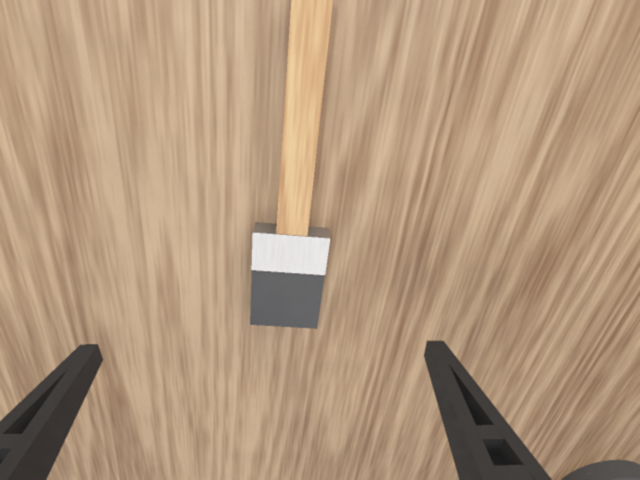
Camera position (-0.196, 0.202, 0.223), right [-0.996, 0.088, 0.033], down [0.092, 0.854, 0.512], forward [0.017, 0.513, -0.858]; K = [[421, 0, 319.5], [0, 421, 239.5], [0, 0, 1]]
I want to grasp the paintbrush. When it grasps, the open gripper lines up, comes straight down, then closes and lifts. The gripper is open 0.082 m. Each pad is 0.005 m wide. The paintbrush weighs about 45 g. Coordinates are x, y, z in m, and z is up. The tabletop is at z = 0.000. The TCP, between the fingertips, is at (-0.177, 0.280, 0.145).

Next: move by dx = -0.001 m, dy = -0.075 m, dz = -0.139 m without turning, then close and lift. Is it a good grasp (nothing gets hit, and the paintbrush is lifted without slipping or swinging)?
Yes.

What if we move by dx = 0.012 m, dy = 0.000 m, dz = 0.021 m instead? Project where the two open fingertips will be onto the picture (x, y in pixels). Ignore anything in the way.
(1, 433) and (394, 426)
